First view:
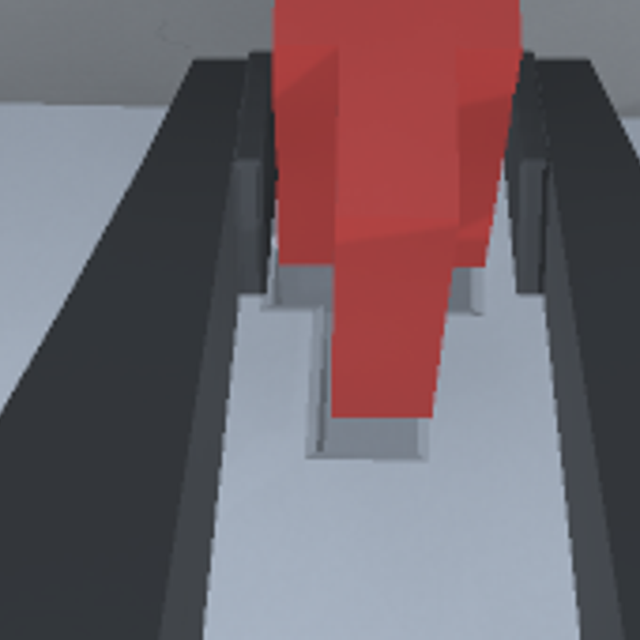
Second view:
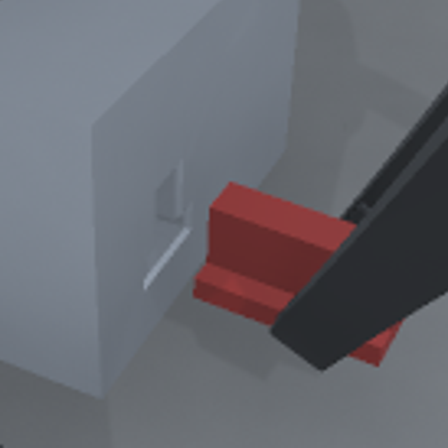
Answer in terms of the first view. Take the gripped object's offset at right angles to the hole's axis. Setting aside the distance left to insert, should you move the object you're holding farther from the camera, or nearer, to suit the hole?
Farther
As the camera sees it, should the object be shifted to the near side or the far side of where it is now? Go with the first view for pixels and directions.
the far side
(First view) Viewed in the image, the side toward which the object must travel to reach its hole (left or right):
Left
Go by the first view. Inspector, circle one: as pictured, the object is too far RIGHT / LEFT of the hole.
Right
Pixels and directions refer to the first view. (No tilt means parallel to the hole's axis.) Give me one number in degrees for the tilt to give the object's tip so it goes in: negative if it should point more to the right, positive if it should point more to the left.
-2°
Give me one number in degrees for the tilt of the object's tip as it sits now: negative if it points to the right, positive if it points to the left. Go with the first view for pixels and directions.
+2°
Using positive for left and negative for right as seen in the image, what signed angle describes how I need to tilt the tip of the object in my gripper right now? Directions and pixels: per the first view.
-2°
